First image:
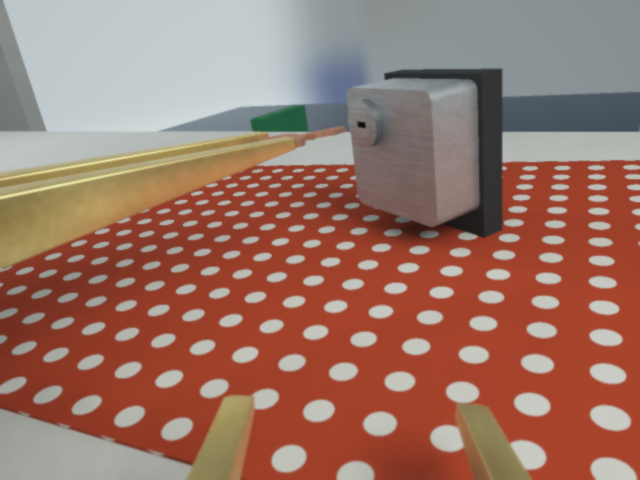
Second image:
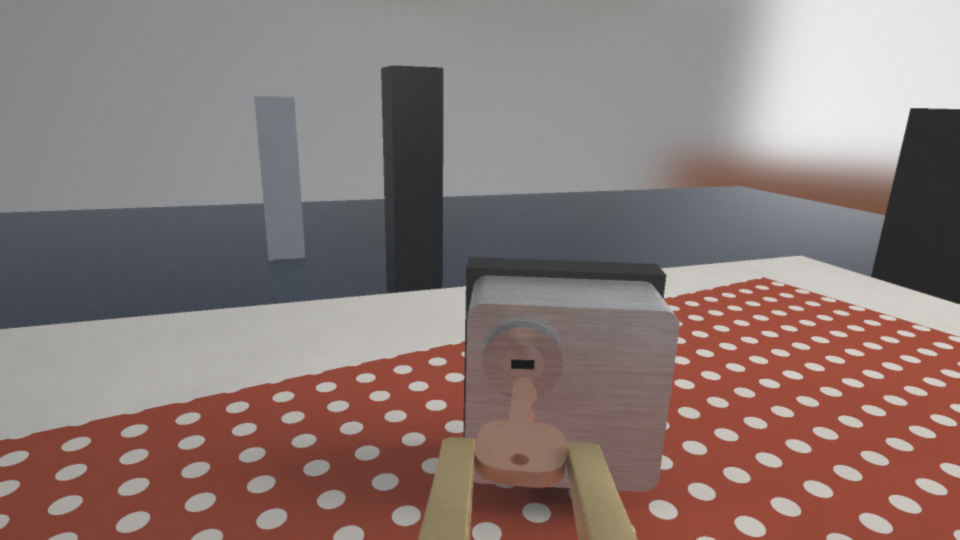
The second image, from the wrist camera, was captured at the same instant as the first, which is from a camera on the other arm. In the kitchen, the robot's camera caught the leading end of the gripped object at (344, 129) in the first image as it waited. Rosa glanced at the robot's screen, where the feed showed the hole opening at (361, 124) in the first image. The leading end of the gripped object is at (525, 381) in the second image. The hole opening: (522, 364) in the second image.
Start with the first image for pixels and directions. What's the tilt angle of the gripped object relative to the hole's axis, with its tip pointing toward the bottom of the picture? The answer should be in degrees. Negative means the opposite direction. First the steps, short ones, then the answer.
Tip at (344, 129)
20 mm back along its center line: (308, 136)
If it were straight, that would be at (309, 138)
The difference has a component of 1.9 px toward the top of the picture
At about 2.18 px/mm, that's 1.9 / 2.18 = 0.9 mm
Its back end leans asin(0.9 / 20) = 3° that way, so its tip points toward the bottom of the picture
Answer: 3

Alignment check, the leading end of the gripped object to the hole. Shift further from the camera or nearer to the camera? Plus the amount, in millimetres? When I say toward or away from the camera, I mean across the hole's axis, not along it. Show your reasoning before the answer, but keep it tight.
The first image: tip at (344, 129), hole at (361, 124)
The second image: tip at (525, 381), hole at (522, 364)
Let g be the gap along the axis, d the offset away from the first image's camera, and s the offset downward in the first image
s ≈ 0.0 mm
In the first image it looks 8.4 mm out along the axis: 0.82 g + 0.57 d = 8.4
In the second image it looks 0.6 mm across the axis (right is positive): -0.99 d + 0.14 s = 0.6
Solving: g = 10.7 mm, d = -0.6 mm
Answer: 0.6 mm further

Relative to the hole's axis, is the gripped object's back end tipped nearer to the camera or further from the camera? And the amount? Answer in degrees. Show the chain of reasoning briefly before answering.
If it were straight, the gripped object would be seen about 57° from end-on
It's seen about 60° from end-on
Its back end leans 60 - 57 = 3° further from the camera, so its tip points nearer to the camera
Answer: 3° further
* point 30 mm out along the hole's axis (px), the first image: (310, 138)
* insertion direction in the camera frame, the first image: [0.84, -0.31, 0.45]
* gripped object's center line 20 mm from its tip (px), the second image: (522, 418)
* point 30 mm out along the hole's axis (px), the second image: (525, 420)
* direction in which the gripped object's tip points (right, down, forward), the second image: [0.11, -0.26, 0.96]
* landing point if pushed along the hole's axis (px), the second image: (524, 364)
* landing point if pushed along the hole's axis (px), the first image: (362, 124)
